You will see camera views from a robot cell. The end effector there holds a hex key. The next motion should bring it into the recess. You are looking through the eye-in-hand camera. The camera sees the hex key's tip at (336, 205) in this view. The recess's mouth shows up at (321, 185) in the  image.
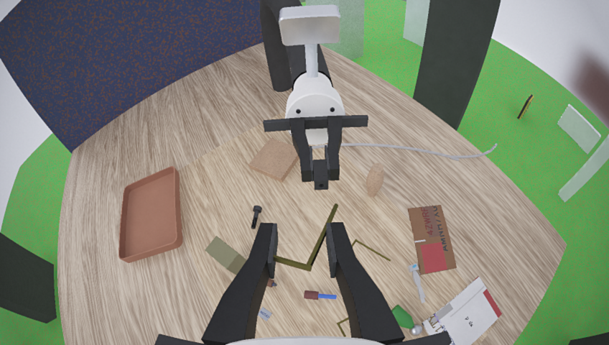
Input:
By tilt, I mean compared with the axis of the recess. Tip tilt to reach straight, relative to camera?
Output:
24° toward the camera.

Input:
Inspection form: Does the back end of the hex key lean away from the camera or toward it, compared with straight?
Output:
The back end leans 24° toward the camera.

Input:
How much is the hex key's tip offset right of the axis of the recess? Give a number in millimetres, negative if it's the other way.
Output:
9.0

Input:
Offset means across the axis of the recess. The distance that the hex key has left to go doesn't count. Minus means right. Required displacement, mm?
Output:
9.0 mm

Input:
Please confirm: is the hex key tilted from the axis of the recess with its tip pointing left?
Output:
no

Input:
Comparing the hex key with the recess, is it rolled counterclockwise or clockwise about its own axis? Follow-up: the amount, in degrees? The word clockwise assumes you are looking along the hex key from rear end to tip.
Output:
Unclear from this view: probably between 27 deg clockwise and 50 deg counterclockwise. I'd look again from closer, or from another side.

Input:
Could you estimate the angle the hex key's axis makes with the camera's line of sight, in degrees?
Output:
30

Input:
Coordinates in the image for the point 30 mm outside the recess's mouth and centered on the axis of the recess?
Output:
(323, 219)

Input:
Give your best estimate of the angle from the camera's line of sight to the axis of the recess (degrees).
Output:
47

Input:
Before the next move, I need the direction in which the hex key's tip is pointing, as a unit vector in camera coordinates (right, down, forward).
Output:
[0.31, -0.35, 0.88]

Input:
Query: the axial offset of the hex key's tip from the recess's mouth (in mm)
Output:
18.5

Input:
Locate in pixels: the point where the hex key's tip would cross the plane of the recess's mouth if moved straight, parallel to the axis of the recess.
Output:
(333, 185)

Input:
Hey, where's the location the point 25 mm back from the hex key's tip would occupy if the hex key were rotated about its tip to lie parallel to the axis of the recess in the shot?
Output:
(339, 236)
